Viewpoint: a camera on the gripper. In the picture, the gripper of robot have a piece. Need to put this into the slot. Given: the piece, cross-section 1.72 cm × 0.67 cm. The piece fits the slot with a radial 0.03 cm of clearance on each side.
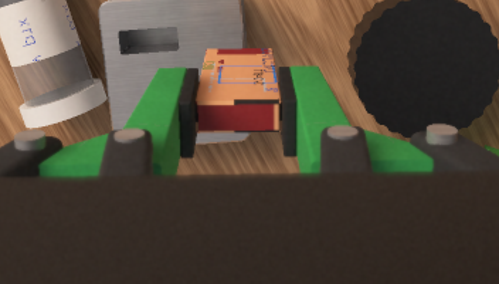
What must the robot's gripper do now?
Tilt the piece's rear end 2° left and 3° up in the image, pivoting on its tip. Roll it 4° counterclockwise, as seen from its rear end. Shift the piece 28.3 mm left and 0.5 mm up in the image. Then push it straight in.
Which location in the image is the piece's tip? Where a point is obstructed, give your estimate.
(239, 60)
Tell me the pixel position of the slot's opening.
(148, 40)
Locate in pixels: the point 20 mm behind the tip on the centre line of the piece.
(239, 81)
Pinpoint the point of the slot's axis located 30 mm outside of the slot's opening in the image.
(128, 60)
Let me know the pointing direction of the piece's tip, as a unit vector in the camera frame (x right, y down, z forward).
[-0.01, -0.23, 0.97]
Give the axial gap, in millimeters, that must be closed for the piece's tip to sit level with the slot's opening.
Hard to tell from nearly end-on: about 12 to 34 mm. A look from the side would help.
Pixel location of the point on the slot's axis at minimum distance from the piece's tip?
(131, 57)
